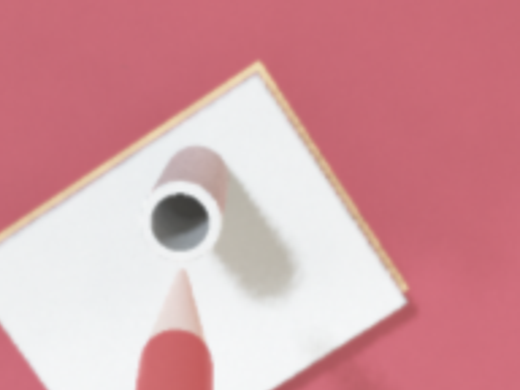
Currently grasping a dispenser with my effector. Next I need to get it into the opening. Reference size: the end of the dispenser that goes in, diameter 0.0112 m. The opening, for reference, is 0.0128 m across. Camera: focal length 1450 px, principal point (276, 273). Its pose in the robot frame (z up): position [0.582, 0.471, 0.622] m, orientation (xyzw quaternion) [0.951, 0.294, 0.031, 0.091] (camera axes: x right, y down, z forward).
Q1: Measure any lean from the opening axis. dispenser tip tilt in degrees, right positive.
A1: -2
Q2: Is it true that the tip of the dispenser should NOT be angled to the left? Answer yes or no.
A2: yes
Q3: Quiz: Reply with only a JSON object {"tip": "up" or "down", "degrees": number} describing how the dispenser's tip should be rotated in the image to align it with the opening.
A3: {"tip": "down", "degrees": 7}
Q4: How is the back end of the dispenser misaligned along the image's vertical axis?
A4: Tilted down
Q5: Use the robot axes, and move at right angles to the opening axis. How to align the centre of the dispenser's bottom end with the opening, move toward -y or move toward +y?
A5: +y
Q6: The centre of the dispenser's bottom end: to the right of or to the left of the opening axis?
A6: Right
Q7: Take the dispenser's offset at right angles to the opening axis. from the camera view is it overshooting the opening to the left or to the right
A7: to the right
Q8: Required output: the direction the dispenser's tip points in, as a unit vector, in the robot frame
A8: [-0.10, 0.08, -0.99]
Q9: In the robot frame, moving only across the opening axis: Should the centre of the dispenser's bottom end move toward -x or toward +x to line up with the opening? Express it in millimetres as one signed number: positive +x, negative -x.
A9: -4.4
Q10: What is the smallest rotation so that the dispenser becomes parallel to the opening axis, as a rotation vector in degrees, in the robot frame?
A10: [-4, -5, 0]
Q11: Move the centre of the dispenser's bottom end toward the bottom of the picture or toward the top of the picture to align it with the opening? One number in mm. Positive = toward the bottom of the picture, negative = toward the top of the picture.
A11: -4.4
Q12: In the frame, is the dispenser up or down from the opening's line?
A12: It's down from the line in the frame.
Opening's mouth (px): (180, 222)
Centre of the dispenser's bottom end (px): (182, 273)
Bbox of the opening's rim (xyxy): [149, 192, 210, 252]
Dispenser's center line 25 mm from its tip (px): (179, 318)
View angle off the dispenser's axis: 18°
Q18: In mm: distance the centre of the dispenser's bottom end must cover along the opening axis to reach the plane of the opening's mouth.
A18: Hard to tell when looking along the axis: about 10 to 41 mm. A side view would settle it.
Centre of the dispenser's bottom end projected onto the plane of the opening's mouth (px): (191, 243)
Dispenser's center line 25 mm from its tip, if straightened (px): (173, 301)
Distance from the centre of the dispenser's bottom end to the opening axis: 5.0 mm
